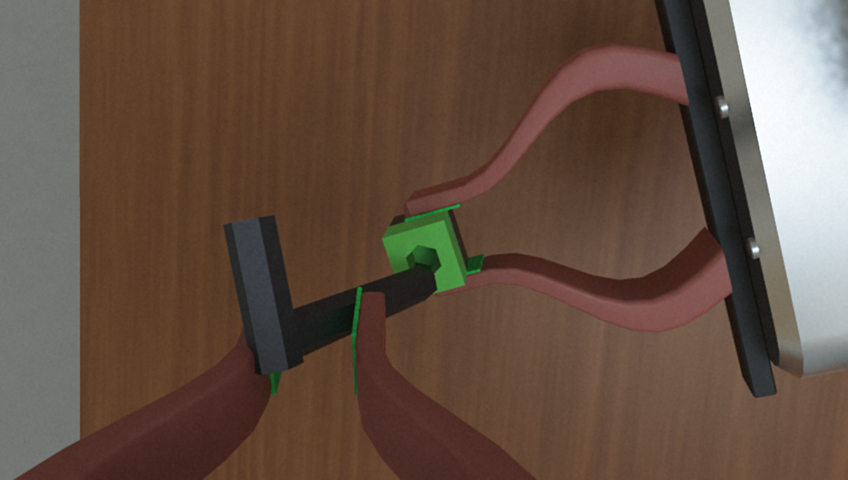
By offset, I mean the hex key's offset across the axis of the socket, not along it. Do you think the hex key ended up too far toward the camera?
No
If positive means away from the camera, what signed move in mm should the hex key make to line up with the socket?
-2.0 mm
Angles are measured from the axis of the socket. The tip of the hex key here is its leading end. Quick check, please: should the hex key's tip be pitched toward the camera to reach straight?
Yes
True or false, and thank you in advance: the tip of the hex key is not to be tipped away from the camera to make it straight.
True
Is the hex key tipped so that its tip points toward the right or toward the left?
Its tip points toward the right.
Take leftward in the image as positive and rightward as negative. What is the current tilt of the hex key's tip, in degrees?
-21°
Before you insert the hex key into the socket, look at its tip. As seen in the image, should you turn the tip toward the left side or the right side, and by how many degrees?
The left side, 21 degrees
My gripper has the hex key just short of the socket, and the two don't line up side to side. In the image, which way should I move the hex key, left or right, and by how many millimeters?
Left, 1.4 mm
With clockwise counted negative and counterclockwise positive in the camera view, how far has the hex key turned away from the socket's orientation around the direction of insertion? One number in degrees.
-4°
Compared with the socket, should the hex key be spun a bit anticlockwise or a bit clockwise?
anticlockwise
